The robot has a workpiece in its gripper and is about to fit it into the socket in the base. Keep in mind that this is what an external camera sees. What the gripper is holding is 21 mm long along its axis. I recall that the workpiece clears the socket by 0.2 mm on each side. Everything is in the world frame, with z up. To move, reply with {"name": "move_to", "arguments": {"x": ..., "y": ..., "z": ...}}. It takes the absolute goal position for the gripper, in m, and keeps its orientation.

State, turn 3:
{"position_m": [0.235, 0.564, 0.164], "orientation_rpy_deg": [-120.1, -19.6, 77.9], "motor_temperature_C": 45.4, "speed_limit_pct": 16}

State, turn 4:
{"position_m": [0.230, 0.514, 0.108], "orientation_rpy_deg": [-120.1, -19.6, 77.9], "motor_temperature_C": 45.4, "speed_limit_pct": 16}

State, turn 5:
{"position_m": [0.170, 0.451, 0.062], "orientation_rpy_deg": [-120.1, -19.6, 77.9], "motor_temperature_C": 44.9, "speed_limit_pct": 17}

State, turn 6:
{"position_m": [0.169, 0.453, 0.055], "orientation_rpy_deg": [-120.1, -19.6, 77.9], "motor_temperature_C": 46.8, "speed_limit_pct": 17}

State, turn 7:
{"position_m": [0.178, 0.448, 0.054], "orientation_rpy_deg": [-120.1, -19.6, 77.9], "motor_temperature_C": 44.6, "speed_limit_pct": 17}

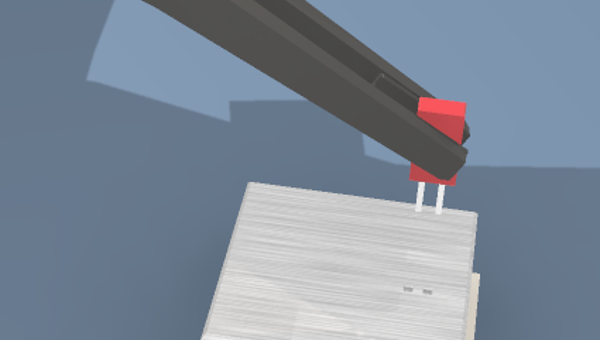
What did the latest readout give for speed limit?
17%
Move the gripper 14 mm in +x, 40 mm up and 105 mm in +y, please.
{"name": "move_to", "arguments": {"x": 0.192, "y": 0.553, "z": 0.094}}
